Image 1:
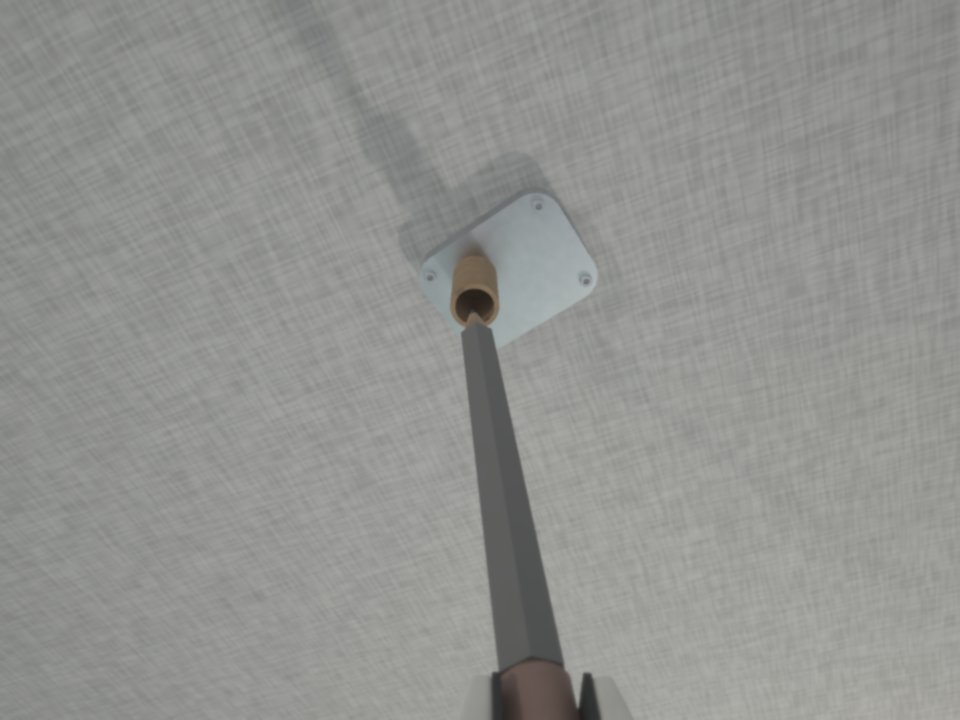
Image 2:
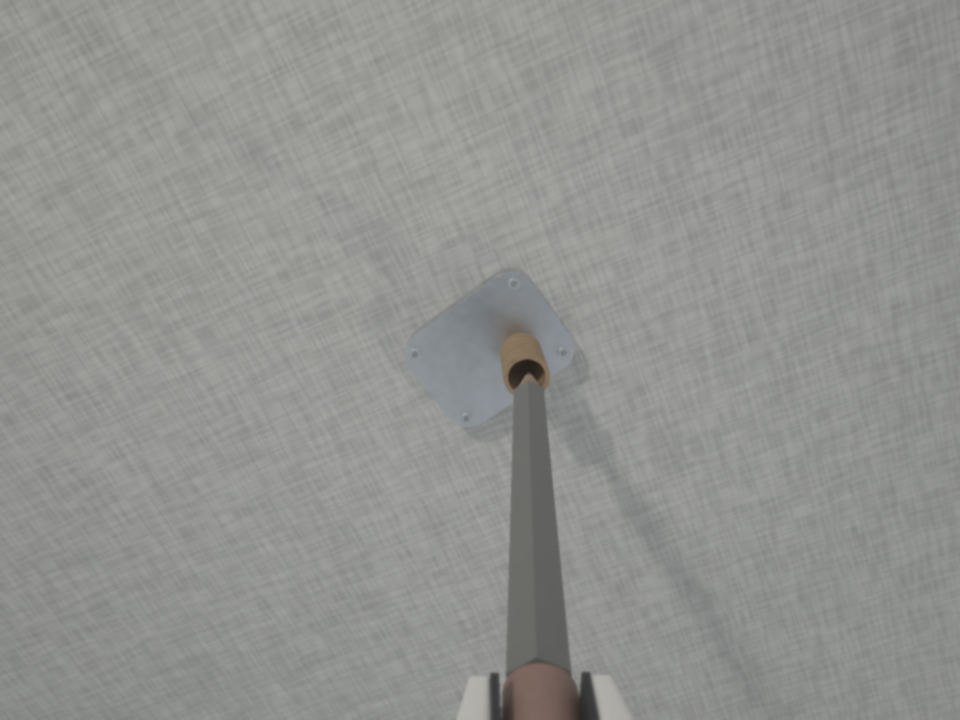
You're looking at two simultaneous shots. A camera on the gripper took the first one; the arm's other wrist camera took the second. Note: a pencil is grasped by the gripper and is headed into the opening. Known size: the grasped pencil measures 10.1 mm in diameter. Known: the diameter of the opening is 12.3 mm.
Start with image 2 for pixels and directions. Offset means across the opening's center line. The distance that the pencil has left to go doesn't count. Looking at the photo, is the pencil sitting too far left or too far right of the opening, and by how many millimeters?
Too far right, 0.9 mm
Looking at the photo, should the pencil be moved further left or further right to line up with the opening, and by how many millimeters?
Further left, 0.9 mm
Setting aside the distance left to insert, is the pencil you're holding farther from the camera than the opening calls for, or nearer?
Nearer
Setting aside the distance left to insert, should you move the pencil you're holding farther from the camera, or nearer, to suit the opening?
Farther
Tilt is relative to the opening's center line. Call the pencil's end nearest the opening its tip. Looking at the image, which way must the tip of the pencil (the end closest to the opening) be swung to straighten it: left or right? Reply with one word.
left
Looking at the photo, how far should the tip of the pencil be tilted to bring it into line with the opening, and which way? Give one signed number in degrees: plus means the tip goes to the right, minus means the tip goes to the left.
-4.1°
